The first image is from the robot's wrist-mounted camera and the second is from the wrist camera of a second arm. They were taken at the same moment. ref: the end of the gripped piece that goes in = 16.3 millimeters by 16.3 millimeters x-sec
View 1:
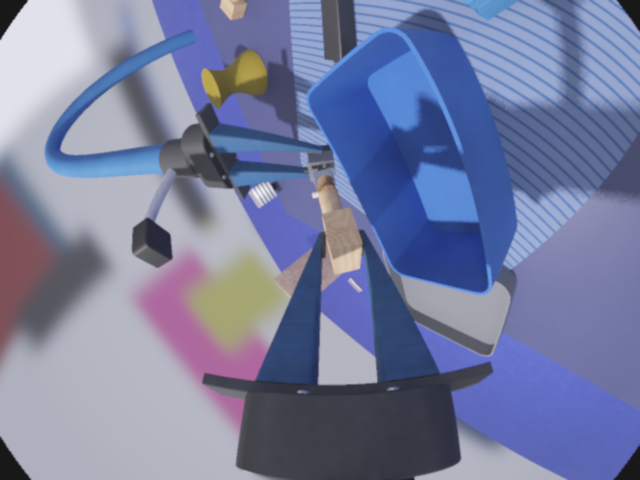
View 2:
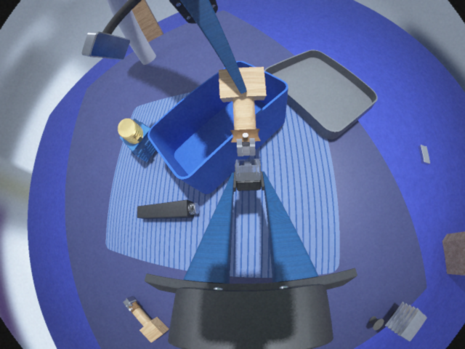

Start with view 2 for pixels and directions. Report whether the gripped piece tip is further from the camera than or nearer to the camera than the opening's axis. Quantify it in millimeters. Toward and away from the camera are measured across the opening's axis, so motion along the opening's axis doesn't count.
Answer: 0.3 mm further
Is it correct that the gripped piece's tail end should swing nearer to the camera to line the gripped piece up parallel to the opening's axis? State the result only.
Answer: yes
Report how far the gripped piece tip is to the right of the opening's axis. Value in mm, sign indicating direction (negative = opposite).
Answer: -0.8
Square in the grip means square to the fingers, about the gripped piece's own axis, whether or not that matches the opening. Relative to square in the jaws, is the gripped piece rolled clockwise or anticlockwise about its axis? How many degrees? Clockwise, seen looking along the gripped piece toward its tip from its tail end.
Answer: 0°
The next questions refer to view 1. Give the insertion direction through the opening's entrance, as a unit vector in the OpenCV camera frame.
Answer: [-0.06, -0.86, 0.50]
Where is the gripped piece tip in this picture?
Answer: [322, 176]
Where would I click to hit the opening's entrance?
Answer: [322, 171]
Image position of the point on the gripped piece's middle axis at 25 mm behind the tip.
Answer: [328, 197]
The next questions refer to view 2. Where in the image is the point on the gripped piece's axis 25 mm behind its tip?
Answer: [245, 128]
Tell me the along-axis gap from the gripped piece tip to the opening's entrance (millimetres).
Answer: 7.3
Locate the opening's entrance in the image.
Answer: [247, 162]
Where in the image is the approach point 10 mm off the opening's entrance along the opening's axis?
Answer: [247, 152]
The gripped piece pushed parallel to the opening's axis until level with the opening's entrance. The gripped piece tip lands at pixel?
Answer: [246, 162]
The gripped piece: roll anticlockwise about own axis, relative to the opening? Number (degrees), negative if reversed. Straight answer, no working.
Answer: 0
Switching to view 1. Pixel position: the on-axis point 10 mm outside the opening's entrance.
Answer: [322, 179]
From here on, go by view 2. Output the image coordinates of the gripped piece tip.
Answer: [246, 155]
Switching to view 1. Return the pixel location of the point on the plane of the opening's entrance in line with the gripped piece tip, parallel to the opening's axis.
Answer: [322, 170]
